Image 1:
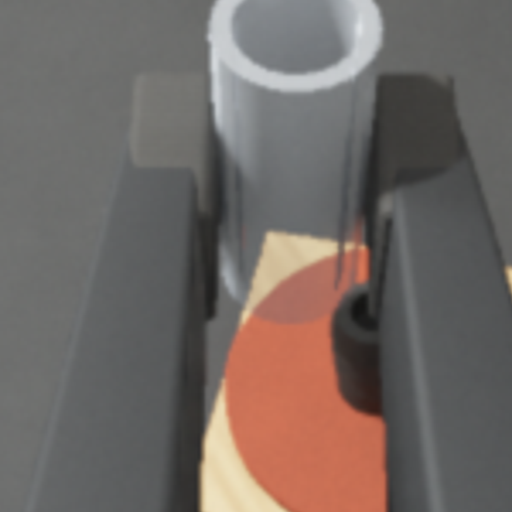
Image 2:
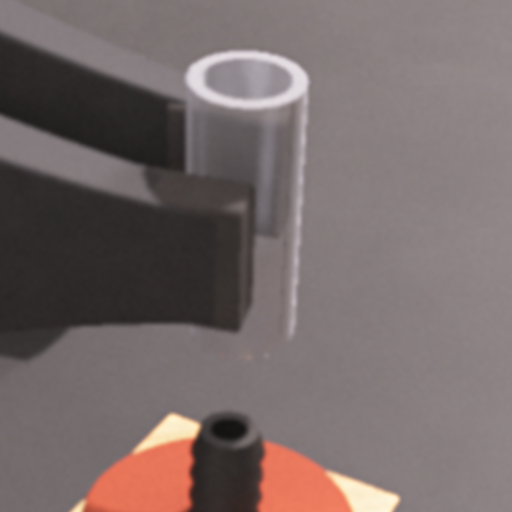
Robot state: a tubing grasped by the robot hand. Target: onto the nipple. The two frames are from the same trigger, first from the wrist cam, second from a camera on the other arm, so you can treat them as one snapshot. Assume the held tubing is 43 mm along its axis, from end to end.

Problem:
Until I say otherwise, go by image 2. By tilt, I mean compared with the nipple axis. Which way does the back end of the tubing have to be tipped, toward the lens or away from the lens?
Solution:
Away from the lens

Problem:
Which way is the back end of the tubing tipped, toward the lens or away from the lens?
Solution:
Toward the lens

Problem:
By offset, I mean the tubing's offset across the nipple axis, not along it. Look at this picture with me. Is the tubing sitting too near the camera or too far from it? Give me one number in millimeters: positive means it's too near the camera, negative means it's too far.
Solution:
-9.7 mm

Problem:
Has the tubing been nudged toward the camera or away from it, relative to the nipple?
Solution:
Away from it

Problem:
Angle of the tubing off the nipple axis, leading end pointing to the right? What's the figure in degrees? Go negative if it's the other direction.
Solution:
1.7

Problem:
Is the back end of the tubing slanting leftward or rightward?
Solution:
It slants leftward.
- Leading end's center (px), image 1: (290, 267)
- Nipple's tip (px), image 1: (373, 310)
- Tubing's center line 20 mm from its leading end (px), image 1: (292, 170)
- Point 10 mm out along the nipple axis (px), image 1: (370, 269)
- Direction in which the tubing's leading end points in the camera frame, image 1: [0.00, 0.62, 0.79]
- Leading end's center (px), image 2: (241, 327)
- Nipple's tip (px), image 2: (229, 429)
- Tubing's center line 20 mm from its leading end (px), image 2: (244, 221)
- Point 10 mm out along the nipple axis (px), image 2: (232, 378)
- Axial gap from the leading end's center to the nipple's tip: 13.3 mm
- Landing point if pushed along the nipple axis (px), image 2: (237, 394)
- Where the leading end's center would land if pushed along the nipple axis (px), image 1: (300, 322)
